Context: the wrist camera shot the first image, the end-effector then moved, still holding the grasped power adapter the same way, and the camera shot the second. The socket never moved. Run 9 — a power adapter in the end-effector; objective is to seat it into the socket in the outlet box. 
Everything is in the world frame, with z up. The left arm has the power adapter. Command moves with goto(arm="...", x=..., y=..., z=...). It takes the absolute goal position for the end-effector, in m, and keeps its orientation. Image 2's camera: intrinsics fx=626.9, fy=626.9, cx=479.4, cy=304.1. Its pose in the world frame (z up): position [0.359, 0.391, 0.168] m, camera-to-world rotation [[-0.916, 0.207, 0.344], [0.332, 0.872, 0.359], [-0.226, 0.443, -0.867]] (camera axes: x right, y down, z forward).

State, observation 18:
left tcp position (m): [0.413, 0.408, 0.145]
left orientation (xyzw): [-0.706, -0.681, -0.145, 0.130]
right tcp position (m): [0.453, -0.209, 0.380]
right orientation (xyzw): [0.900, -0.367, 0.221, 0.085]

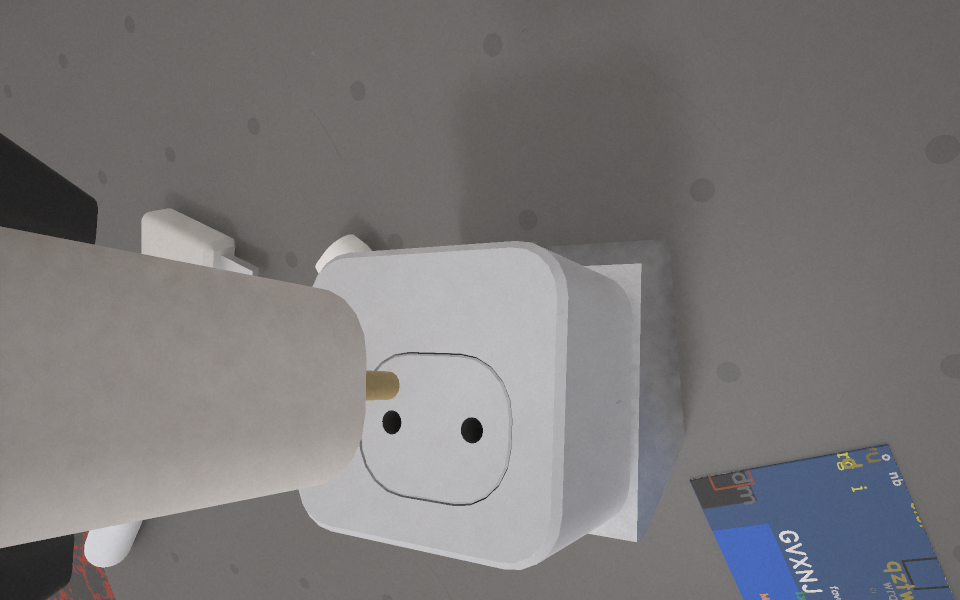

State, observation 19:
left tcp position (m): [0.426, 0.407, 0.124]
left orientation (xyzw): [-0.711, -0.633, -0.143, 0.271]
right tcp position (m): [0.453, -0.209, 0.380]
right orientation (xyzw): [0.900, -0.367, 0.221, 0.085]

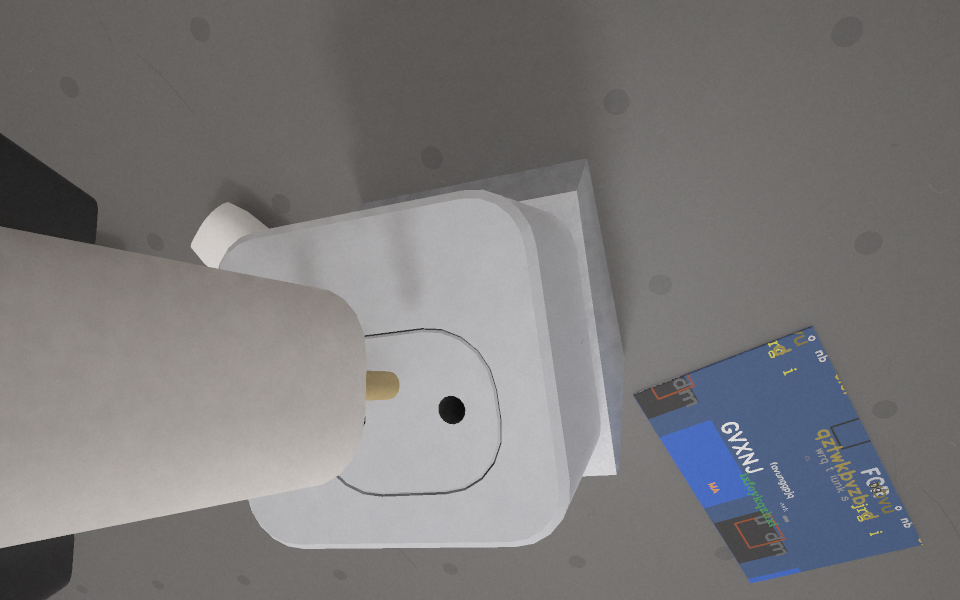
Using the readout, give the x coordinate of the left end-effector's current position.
0.426
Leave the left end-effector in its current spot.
goto(arm="left", x=0.426, y=0.407, z=0.124)
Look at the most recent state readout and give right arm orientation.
[0.900, -0.367, 0.221, 0.085]
